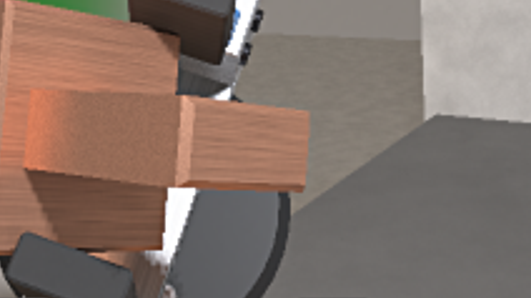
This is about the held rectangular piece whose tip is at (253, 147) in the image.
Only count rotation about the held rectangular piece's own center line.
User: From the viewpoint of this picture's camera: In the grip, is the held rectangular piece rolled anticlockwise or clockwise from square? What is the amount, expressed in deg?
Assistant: 22 degrees anticlockwise

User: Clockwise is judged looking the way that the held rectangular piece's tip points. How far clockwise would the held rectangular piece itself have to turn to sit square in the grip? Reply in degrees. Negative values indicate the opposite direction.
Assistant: -22

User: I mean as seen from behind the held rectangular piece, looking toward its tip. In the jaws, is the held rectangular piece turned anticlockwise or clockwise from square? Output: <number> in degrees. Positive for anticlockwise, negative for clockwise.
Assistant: -22

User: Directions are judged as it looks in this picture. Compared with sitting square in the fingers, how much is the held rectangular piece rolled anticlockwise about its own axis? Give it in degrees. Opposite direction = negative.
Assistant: 22
